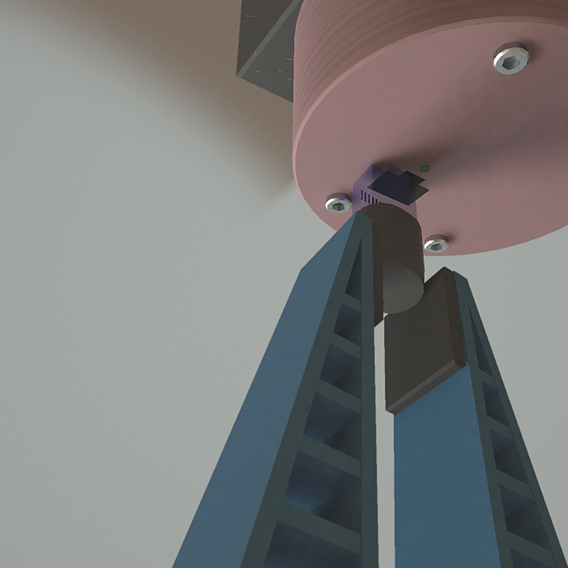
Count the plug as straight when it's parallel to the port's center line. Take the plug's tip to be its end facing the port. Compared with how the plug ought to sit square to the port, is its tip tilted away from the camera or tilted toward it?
Away from the camera
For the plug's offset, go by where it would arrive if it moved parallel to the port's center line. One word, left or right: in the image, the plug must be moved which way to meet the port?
right
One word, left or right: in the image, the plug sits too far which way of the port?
left
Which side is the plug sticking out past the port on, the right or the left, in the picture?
left
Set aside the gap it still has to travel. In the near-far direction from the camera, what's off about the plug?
It's too near the camera.
